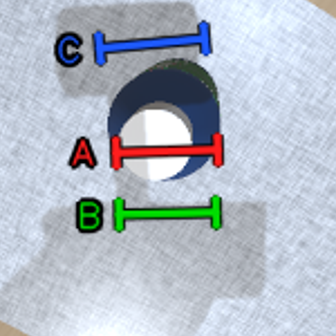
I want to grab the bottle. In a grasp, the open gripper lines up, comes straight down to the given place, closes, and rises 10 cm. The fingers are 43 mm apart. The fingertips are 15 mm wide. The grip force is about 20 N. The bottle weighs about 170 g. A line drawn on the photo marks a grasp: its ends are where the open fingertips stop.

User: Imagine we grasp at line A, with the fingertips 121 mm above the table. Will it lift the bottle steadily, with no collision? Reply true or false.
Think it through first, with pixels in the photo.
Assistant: Open fingertips: [116, 152] and [217, 149]
Way in: clear.
The fingers overlap it by 21 mm from their tips.
Width at the pads: 27 mm
Once gripped, the pads press on it head-on.
Weight: about 170 g
Center of mass: [169, 113], 8 mm horizontally from the middle of where it's gripped
The pads can hold that.
Answer: true
